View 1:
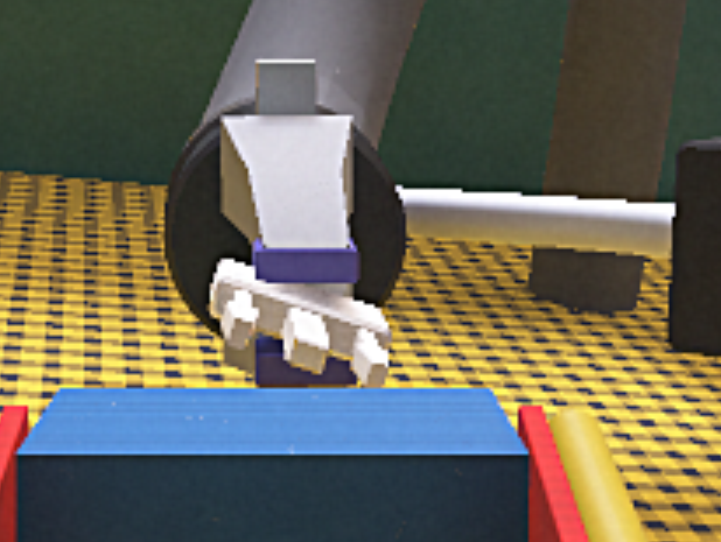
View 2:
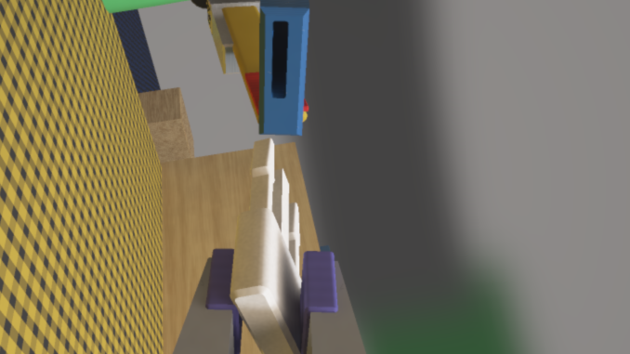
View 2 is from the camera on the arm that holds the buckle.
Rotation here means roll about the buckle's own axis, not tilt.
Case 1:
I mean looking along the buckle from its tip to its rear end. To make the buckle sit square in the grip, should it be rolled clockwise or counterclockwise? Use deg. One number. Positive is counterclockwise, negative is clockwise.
18
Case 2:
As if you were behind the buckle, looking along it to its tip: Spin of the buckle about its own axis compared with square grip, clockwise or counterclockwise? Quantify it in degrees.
18 degrees counterclockwise
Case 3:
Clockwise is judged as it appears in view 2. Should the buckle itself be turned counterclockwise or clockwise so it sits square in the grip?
Clockwise
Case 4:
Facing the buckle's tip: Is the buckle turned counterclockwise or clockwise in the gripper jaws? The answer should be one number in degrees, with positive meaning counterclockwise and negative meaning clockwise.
-18
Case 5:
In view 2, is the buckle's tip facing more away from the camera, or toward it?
Away
